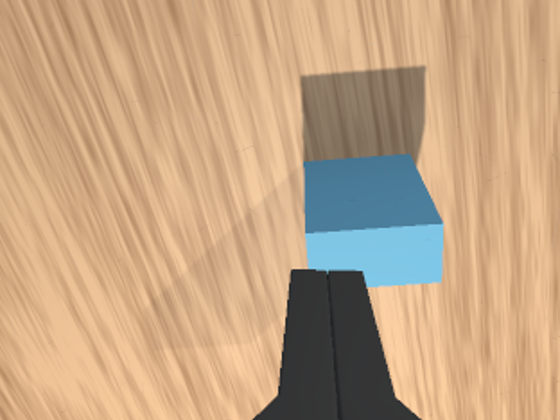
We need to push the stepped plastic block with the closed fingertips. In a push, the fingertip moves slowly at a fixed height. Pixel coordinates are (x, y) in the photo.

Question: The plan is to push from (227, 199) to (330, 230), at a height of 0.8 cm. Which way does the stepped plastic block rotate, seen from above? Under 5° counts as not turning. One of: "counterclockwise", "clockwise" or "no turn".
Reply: counterclockwise
